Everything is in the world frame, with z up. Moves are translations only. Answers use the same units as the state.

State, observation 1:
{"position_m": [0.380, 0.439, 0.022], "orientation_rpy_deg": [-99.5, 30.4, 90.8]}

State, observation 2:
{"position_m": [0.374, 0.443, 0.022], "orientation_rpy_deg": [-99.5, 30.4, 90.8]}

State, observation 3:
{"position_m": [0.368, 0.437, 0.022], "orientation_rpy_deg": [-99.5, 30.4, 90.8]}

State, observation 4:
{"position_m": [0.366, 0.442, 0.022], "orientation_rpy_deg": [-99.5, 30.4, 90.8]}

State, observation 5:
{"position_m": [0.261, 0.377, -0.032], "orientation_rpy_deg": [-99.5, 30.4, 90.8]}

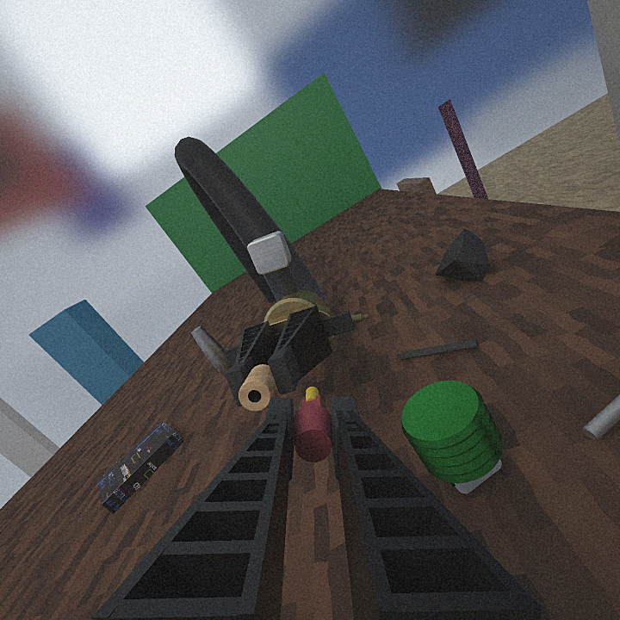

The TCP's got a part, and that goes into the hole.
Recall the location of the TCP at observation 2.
[0.374, 0.443, 0.022]
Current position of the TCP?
[0.261, 0.377, -0.032]
